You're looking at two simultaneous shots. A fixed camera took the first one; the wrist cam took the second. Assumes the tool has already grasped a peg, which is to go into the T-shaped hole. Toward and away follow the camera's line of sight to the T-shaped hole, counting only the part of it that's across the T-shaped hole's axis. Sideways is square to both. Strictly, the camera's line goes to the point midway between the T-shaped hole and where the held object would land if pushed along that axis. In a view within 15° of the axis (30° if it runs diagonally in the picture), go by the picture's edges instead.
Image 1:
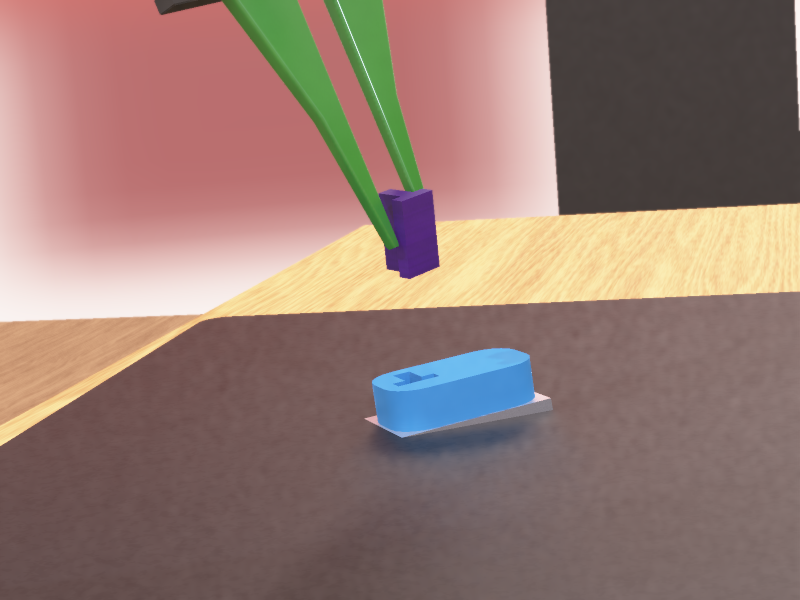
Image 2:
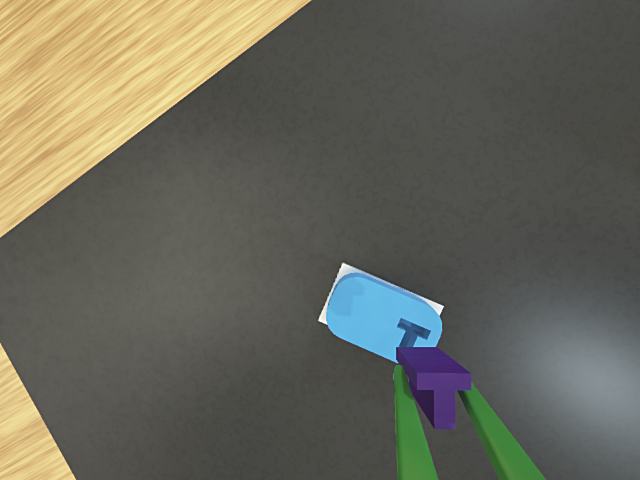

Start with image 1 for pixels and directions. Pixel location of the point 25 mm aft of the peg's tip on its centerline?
(401,205)

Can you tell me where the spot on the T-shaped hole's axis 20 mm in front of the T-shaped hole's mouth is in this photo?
(402,325)

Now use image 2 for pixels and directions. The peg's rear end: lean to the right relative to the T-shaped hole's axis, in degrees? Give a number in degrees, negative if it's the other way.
6

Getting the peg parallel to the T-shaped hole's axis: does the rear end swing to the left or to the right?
left

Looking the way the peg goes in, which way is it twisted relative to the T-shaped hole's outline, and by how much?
Counterclockwise, 23°

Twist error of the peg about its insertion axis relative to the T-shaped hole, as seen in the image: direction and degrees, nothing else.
counterclockwise 23°

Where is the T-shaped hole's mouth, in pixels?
(409,338)

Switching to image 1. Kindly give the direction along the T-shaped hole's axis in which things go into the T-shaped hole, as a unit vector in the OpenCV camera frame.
[0.15, 0.97, 0.19]

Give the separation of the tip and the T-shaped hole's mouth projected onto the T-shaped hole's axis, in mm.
40.3 mm

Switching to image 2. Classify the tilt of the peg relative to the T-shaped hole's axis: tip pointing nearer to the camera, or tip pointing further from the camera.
further

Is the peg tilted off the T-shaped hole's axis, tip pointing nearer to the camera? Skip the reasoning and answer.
no

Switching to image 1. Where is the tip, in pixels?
(408,269)

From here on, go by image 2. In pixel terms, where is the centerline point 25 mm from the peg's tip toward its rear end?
(439,394)

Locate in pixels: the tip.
(417,368)

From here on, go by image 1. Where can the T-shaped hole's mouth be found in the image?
(409,377)

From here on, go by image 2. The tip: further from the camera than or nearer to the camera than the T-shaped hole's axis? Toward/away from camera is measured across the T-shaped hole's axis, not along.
nearer

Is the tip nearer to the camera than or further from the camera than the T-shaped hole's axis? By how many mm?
nearer, 4.8 mm

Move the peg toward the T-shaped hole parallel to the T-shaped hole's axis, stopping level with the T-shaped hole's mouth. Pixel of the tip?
(399,333)

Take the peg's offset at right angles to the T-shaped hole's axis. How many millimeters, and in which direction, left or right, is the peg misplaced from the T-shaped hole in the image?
3.1 mm, left

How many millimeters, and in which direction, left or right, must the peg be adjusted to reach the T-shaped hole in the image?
3.1 mm, right

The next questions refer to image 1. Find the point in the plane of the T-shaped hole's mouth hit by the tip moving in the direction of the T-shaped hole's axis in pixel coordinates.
(424,374)

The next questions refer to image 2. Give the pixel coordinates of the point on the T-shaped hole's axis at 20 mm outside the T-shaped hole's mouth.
(418,354)

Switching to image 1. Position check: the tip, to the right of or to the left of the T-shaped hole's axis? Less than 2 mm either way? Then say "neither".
right

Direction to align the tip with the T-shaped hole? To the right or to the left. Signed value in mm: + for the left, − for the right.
5.5
